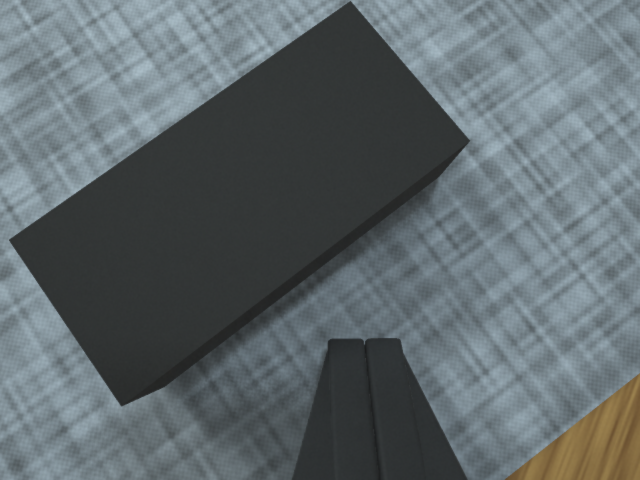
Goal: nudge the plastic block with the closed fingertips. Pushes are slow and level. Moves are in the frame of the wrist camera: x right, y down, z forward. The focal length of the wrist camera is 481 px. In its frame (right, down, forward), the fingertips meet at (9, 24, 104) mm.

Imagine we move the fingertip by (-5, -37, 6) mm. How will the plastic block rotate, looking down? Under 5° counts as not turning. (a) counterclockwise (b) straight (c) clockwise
a

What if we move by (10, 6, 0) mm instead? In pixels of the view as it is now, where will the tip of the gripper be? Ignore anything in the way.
(409, 379)

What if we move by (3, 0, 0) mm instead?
(378, 350)

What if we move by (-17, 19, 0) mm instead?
(283, 439)
